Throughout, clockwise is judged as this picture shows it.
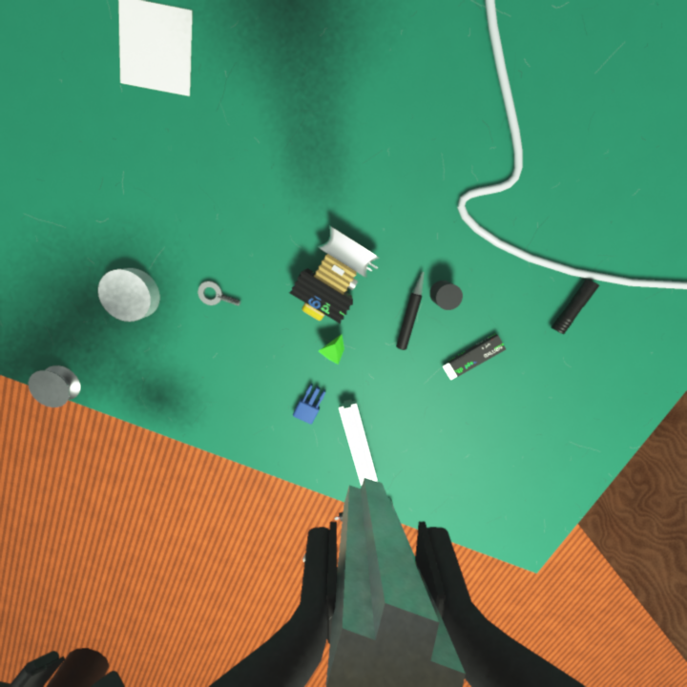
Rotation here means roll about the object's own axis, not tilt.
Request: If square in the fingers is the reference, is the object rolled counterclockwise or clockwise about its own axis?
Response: Clockwise
